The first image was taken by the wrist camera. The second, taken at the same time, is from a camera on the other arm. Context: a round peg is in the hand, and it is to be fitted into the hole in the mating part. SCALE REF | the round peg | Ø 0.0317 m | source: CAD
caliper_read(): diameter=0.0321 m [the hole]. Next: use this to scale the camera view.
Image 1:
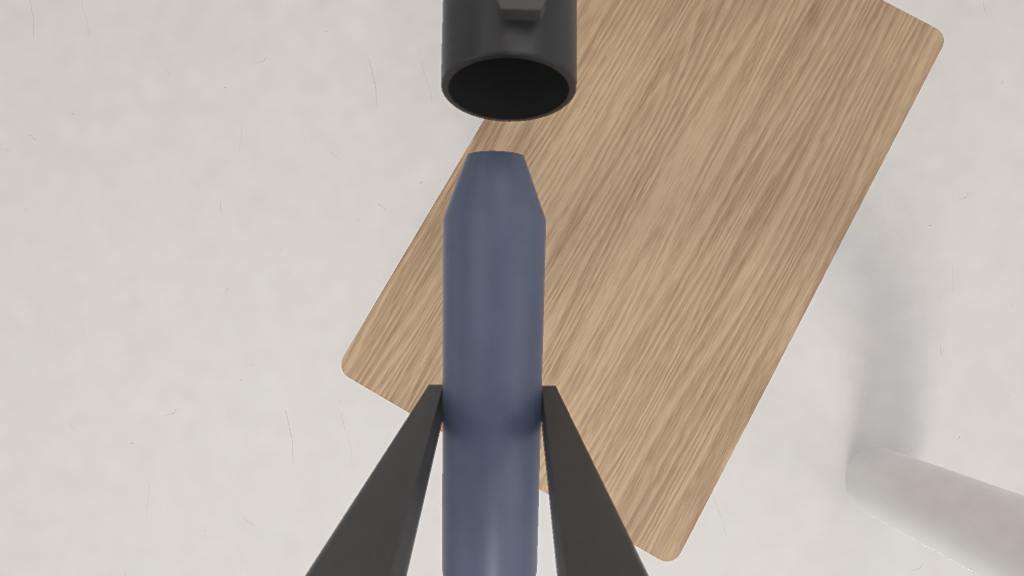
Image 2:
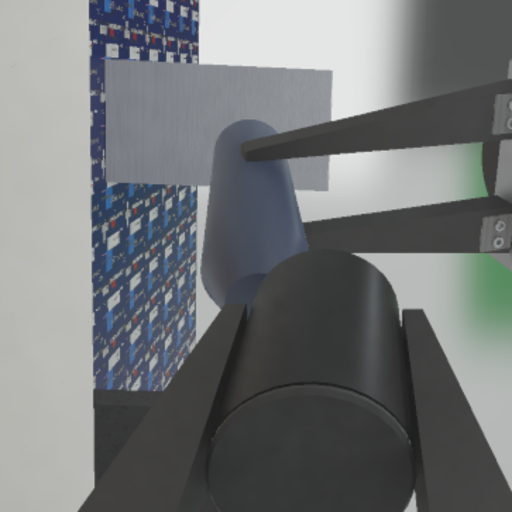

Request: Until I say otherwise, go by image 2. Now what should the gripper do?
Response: Swing the round peg's tail end 10° right, pivoting on its tip. Move the round peg 0.0171 m right and 0.0066 m to the near side. Then guide it straight in.
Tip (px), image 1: x=495, y=156
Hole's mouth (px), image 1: x=508, y=92
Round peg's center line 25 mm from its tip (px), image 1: x=494, y=239
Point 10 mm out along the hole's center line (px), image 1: x=508, y=129
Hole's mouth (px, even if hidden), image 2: x=326, y=314
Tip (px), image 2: x=259, y=303
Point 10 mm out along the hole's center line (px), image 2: x=327, y=293
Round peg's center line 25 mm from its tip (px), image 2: x=256, y=259
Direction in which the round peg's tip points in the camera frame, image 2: [0.20, 0.31, -0.93]
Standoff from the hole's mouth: 0.0107 m
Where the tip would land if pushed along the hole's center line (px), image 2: x=252, y=325
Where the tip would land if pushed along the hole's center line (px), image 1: x=496, y=122
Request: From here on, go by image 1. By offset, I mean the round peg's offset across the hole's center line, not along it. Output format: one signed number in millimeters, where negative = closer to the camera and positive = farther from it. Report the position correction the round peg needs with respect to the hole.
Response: -18.1
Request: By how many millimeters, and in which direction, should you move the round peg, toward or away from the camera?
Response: 18.1 mm toward the camera
